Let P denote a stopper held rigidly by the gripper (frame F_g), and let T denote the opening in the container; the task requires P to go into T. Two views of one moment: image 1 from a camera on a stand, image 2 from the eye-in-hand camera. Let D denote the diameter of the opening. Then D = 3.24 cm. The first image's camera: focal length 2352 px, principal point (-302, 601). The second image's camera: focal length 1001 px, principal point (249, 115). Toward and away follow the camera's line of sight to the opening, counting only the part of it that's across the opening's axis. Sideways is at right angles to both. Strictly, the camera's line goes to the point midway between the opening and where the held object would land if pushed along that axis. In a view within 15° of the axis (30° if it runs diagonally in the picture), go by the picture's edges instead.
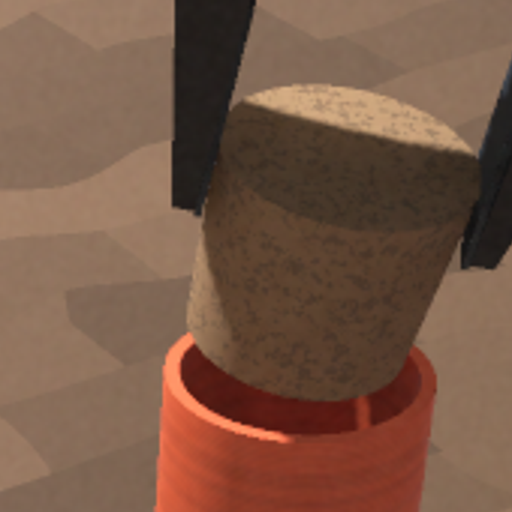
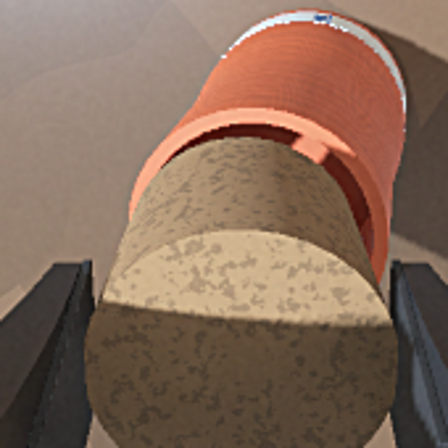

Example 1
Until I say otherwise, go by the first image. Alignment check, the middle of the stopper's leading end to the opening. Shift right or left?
Right

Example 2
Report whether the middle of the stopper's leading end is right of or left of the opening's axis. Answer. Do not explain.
Left

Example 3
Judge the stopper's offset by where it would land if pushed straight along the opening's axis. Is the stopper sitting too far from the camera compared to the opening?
Yes

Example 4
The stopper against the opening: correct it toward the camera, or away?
toward the camera

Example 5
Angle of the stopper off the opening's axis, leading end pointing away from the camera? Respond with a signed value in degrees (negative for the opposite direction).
6

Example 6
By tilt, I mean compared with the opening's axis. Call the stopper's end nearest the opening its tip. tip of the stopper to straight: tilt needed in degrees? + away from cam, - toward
-6°
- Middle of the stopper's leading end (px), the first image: (295, 332)
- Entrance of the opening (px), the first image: (299, 373)
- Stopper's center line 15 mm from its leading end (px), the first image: (323, 241)
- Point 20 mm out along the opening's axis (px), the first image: (312, 242)
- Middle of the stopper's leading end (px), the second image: (242, 240)
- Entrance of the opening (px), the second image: (256, 234)
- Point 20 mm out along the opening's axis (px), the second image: (230, 297)
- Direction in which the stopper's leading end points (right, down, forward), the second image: [0.00, -0.37, 0.93]
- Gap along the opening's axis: 0.0056 m
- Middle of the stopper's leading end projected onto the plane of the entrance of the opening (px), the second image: (249, 225)
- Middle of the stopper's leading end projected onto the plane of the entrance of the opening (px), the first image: (292, 367)
